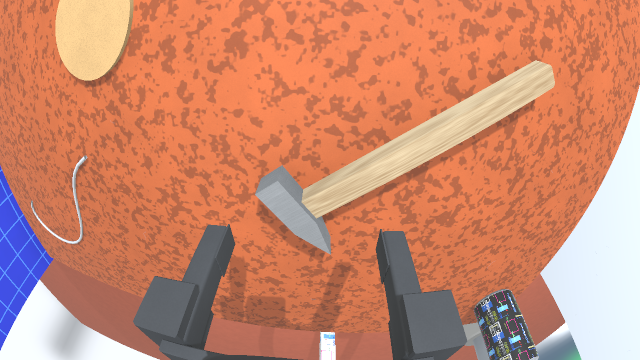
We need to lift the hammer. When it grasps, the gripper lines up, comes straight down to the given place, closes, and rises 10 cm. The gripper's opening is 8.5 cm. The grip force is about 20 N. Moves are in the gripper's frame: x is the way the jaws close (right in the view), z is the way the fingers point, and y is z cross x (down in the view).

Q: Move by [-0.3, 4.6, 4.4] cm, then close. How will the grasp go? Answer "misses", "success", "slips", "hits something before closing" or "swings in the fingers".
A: success

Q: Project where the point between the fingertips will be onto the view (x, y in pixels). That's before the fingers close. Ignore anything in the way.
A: [305, 238]

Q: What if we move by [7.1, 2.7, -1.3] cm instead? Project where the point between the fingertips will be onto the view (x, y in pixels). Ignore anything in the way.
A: [415, 282]

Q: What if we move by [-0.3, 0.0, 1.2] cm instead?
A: [299, 223]

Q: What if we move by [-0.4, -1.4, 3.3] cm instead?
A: [301, 185]
